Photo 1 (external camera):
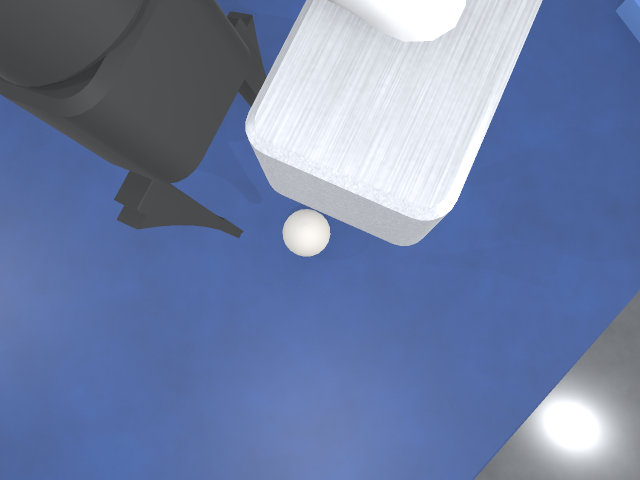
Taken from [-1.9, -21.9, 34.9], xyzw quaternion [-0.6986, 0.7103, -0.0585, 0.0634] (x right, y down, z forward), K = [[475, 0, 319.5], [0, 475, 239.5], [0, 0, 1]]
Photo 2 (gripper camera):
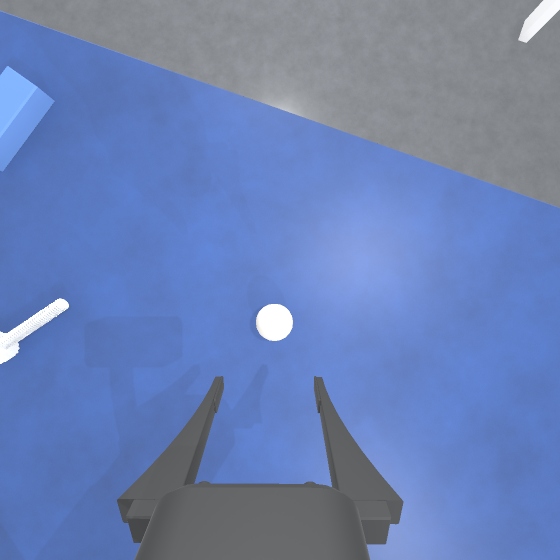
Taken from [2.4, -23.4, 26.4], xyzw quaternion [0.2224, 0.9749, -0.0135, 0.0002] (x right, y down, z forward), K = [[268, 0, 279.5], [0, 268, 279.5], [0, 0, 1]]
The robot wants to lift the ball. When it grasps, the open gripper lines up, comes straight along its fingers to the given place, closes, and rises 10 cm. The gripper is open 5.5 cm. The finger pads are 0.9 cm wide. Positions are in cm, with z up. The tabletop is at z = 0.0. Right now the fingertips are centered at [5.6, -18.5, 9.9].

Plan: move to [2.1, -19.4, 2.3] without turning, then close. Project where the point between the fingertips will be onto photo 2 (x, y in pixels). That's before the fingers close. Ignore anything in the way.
[303, 326]

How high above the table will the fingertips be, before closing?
2.3 cm

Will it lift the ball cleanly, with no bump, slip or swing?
No.
